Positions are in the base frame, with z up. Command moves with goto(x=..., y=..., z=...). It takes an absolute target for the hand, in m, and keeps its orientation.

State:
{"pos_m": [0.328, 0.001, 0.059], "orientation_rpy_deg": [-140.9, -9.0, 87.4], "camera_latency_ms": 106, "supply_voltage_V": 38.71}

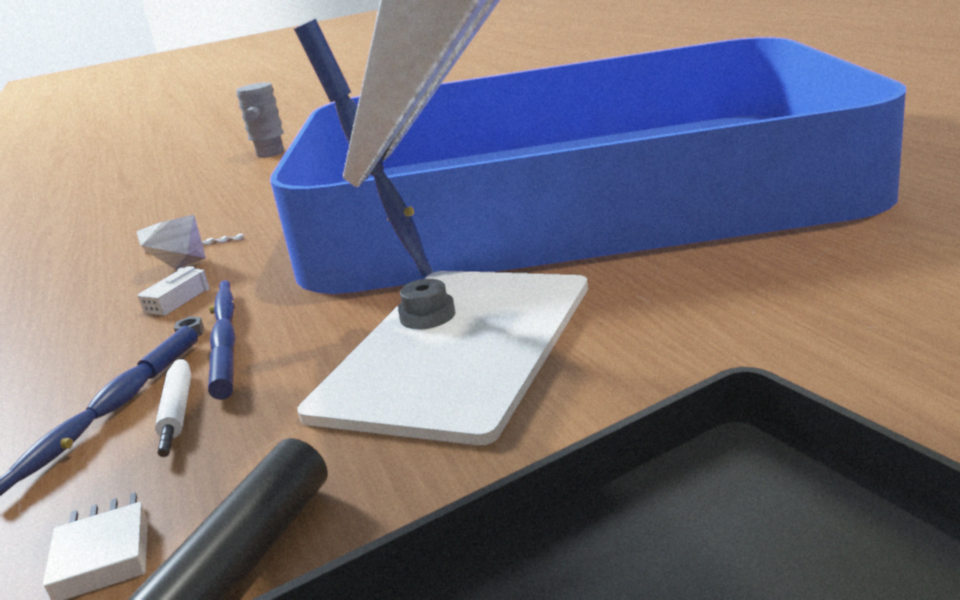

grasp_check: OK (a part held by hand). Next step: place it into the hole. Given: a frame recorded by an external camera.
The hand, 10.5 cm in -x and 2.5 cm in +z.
goto(x=0.223, y=0.001, z=0.084)
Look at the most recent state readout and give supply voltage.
38.71 V
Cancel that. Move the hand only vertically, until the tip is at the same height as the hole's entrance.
goto(x=0.328, y=0.001, z=0.055)
